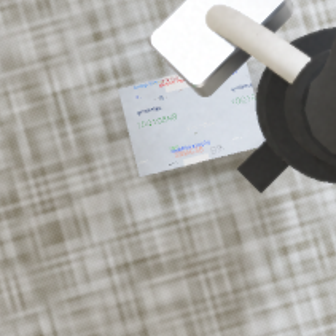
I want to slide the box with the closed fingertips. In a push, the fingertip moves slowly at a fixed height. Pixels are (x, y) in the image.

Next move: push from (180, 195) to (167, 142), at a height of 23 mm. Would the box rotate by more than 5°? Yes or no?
Yes
